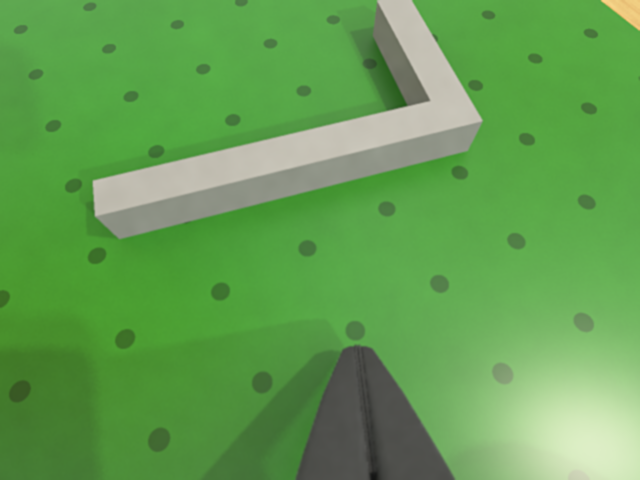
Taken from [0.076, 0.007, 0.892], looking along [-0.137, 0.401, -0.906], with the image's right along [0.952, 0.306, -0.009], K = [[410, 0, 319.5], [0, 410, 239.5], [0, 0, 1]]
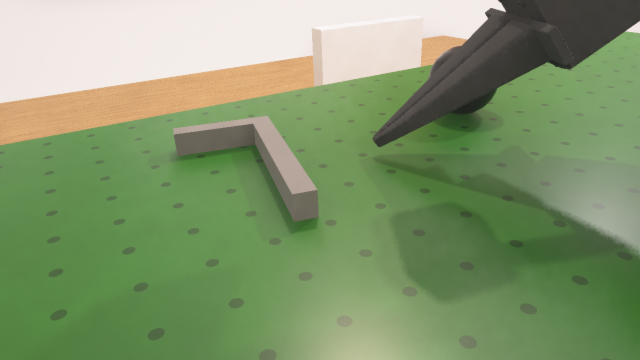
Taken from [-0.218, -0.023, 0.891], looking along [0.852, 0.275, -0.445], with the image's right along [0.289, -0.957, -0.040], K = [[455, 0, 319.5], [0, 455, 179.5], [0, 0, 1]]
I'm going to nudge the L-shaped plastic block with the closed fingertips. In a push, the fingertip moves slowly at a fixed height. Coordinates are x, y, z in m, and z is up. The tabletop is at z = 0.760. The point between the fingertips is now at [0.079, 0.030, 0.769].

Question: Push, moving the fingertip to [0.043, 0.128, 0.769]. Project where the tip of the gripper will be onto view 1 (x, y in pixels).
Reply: [334, 86]

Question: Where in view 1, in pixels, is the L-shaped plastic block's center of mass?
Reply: [334, 130]

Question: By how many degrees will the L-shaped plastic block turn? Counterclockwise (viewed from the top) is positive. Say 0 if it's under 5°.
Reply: 0
